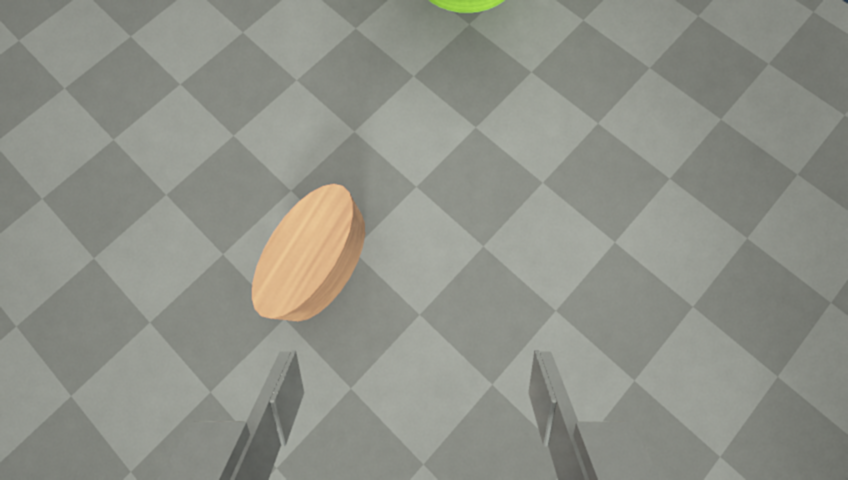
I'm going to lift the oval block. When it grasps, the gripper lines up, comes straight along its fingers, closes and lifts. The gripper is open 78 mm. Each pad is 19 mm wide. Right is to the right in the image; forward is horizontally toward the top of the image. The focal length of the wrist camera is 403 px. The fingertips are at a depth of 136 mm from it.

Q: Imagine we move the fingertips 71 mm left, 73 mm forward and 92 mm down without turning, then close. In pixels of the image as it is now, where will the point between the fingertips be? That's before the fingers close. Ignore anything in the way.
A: (304, 232)

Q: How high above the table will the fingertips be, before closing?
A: 11 mm

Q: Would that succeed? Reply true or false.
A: true

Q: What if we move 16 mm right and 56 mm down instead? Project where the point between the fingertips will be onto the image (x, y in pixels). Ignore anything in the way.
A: (453, 362)
